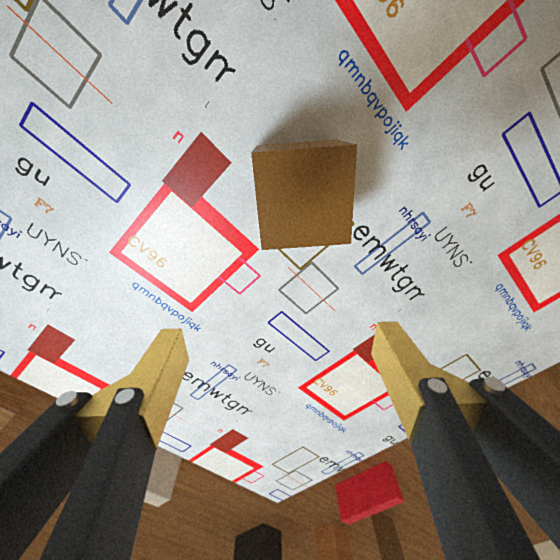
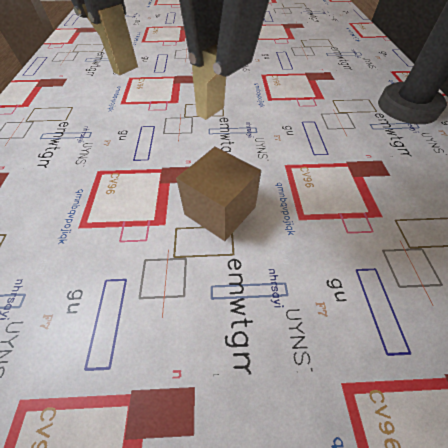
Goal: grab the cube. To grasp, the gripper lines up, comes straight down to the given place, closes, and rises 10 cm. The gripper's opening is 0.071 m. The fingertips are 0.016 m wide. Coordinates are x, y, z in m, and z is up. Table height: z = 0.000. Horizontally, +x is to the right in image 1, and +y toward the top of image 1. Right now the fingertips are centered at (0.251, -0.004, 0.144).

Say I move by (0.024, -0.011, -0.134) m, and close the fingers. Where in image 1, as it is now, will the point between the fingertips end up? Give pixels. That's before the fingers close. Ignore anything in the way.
(306, 239)

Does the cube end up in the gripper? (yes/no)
no
